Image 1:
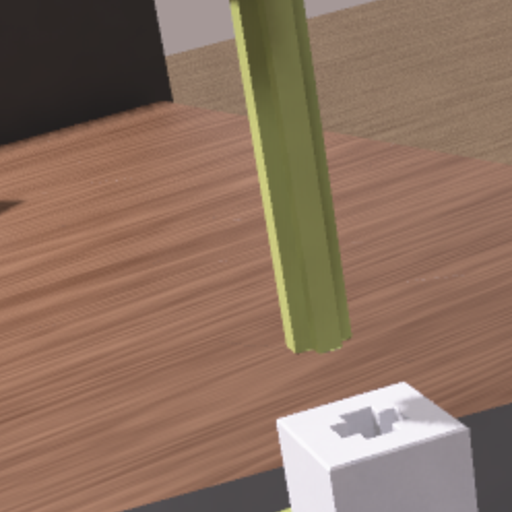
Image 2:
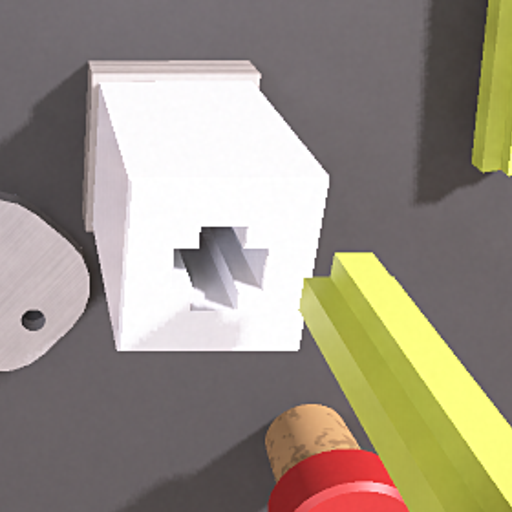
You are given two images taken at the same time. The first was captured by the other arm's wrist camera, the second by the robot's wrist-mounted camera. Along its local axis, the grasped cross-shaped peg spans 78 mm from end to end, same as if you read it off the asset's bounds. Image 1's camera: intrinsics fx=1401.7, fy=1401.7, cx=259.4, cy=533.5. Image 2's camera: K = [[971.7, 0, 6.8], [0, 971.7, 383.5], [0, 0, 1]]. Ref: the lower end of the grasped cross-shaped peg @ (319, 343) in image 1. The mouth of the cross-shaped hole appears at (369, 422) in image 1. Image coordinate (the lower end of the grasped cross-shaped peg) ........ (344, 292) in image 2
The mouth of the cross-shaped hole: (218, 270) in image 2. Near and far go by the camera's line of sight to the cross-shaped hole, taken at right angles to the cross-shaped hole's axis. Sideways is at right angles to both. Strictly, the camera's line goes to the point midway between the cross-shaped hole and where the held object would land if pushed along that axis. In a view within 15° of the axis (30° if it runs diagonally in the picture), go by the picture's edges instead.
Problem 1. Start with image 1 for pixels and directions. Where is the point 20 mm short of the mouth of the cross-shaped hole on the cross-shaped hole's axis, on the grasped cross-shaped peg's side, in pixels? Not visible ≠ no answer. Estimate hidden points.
(350, 289)
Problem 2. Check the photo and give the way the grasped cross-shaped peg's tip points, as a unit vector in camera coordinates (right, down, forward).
[0.16, 0.87, 0.46]
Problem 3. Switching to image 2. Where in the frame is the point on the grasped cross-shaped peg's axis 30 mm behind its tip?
(462, 470)
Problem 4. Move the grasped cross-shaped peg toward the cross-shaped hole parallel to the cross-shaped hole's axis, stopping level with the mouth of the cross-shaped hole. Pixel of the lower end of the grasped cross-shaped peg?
(319, 253)
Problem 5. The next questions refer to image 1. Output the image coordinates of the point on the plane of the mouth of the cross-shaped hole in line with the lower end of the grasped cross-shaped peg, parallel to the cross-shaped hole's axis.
(328, 402)
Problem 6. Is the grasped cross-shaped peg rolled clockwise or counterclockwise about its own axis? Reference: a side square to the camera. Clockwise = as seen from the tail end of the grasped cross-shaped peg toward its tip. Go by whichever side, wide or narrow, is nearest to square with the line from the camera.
counterclockwise
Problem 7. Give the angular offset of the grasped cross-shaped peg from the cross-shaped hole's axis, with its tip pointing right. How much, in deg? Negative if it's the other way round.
0
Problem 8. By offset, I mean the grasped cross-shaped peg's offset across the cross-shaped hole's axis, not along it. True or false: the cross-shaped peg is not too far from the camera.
False
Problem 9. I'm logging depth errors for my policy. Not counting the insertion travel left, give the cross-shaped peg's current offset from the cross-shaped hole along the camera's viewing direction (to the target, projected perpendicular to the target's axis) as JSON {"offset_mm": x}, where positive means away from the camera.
{"offset_mm": 9.6}
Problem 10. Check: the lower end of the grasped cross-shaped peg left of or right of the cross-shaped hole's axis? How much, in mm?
left, 5.5 mm
